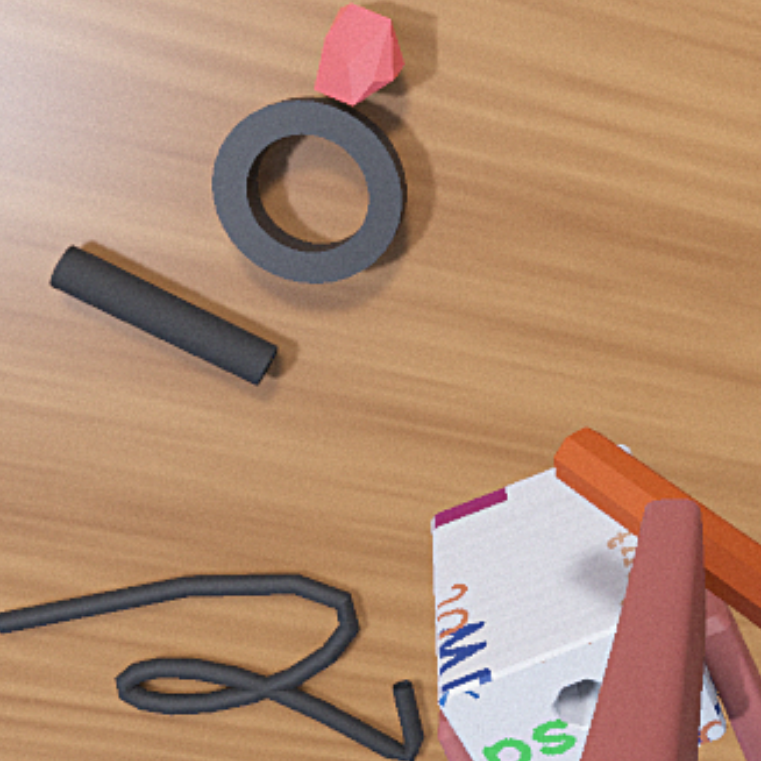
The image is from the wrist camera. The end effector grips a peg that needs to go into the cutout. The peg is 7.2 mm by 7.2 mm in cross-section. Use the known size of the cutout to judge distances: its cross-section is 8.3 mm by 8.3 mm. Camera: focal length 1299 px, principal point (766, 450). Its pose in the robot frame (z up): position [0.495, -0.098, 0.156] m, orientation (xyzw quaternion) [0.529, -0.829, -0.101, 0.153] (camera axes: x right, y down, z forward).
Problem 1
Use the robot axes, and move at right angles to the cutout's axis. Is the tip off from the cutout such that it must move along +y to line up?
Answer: yes

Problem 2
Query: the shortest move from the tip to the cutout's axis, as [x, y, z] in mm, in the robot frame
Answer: [-39.5, 17.3, -9.4]

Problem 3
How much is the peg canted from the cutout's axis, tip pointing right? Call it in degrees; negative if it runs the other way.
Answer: -33

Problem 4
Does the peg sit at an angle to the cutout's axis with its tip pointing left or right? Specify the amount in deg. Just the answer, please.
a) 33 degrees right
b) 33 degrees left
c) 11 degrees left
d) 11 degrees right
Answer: b

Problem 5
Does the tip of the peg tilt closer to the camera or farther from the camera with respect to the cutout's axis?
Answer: closer

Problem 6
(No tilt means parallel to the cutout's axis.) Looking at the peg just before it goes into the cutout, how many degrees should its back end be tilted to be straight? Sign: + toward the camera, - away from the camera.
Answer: +12°

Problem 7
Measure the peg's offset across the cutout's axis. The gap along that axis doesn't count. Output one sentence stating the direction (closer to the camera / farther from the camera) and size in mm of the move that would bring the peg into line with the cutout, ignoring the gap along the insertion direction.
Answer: Move it 43.9 mm farther from the camera.

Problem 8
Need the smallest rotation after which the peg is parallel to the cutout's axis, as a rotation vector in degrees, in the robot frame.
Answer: [-28, 19, -7]
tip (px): (575, 452)
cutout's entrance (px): (585, 704)
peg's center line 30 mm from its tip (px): (753, 580)
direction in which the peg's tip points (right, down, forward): [-0.73, -0.47, 0.50]
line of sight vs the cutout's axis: 43 degrees
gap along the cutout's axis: 3.8 mm
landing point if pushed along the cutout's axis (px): (571, 437)
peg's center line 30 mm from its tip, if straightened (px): (608, 604)
